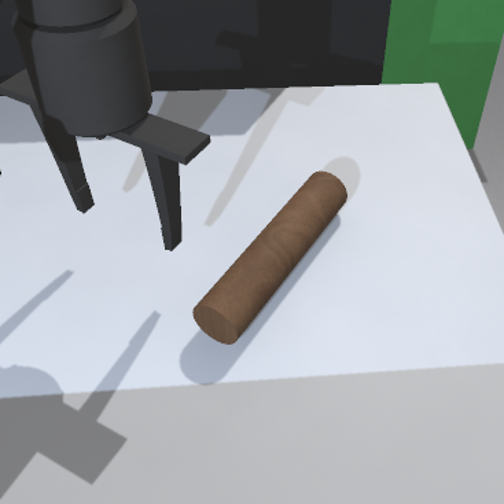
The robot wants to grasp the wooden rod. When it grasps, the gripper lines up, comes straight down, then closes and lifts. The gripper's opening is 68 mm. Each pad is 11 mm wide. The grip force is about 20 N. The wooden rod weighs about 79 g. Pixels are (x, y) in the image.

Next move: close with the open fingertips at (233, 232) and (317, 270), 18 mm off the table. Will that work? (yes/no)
yes
